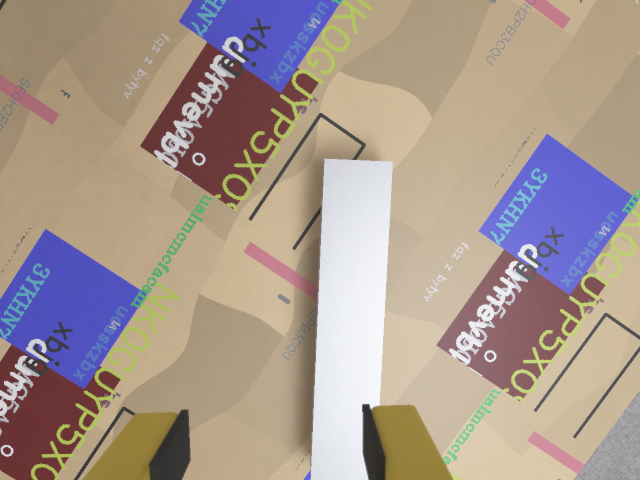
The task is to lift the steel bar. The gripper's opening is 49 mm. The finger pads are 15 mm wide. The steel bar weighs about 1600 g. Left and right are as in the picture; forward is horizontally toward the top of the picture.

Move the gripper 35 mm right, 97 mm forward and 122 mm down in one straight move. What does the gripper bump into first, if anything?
Nothing

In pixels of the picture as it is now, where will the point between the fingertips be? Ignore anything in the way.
[355, 140]
